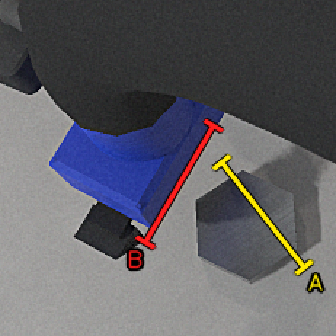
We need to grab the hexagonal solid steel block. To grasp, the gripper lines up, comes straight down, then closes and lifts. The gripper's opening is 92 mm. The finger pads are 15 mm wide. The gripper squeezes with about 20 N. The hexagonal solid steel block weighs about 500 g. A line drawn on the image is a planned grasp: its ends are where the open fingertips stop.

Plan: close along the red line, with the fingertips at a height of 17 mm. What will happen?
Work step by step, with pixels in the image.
Open fingertips: (145, 242) and (213, 125)
Way in: clear.
Between the pads: nothing. They close 8 mm to the side of it.
Answer: The fingers miss it, and close on air.
